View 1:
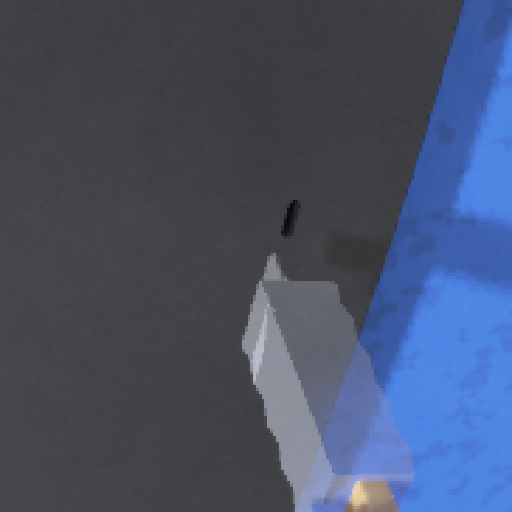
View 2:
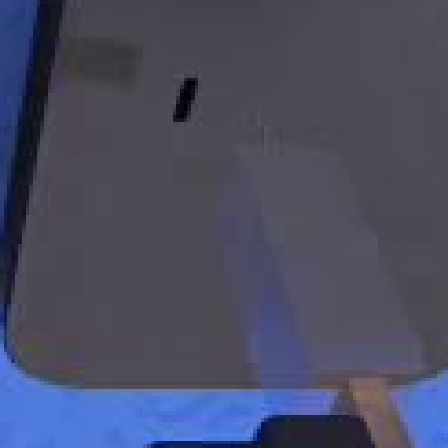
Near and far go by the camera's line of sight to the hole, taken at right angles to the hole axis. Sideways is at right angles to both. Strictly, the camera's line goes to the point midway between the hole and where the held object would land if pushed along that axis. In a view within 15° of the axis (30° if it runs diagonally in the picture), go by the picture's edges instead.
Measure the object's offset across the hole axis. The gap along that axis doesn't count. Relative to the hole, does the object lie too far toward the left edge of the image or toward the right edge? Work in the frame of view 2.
It lies too far toward the right edge.
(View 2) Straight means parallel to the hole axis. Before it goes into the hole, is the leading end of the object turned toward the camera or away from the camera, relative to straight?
away
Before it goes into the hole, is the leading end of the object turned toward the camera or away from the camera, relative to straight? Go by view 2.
away
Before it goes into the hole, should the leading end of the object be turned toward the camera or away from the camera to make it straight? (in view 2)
toward
